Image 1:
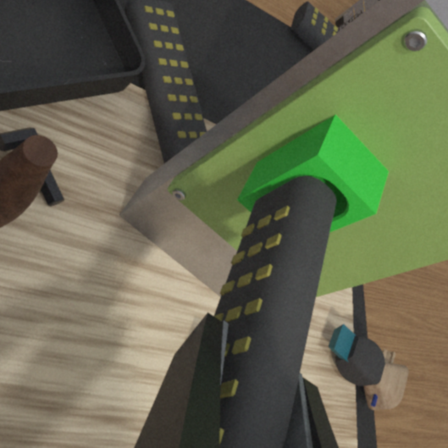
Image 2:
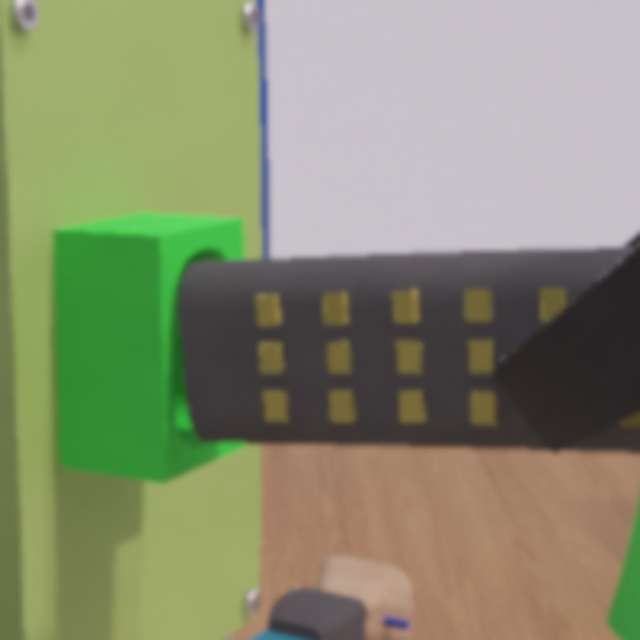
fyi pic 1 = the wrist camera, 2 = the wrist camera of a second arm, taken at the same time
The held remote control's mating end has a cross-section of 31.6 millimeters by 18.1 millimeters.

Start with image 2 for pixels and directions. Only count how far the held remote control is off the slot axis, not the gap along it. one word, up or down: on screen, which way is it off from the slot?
down

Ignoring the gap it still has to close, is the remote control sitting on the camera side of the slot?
Yes

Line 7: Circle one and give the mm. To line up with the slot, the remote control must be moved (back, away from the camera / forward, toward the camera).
Back, away from the camera, 4 mm

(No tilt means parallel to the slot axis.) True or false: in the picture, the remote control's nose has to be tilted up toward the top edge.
True

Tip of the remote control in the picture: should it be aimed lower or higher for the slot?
higher

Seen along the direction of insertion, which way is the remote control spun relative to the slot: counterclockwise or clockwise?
It's spun clockwise.

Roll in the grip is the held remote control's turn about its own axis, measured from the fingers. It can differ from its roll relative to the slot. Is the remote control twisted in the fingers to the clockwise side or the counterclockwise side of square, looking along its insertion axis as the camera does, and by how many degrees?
the clockwise side, 13.8 degrees

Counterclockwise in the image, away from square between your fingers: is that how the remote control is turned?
No

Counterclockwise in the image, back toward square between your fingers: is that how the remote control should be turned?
Yes
